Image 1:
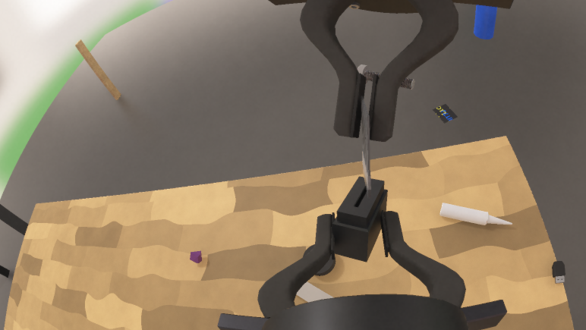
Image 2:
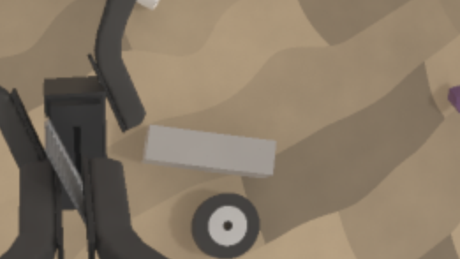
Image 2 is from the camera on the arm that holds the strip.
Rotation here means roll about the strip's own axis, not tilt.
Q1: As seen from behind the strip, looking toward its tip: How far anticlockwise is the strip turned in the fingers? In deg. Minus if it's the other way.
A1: 25
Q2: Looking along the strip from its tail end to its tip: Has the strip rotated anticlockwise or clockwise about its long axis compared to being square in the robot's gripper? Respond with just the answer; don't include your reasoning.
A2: Anticlockwise
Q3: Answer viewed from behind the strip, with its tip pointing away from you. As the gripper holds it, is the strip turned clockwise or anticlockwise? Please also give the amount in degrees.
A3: Anticlockwise, 25°
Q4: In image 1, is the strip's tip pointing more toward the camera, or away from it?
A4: Away
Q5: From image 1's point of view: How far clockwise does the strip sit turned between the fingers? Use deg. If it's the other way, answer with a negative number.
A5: -25
